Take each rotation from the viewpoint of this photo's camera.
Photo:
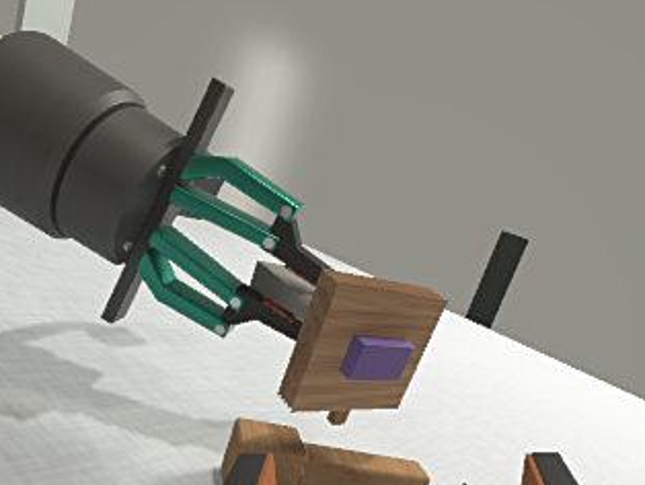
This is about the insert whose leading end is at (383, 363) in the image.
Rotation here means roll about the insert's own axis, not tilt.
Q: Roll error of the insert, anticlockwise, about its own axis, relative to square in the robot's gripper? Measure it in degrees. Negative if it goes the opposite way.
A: 10
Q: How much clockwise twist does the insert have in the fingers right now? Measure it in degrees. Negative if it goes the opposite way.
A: -10
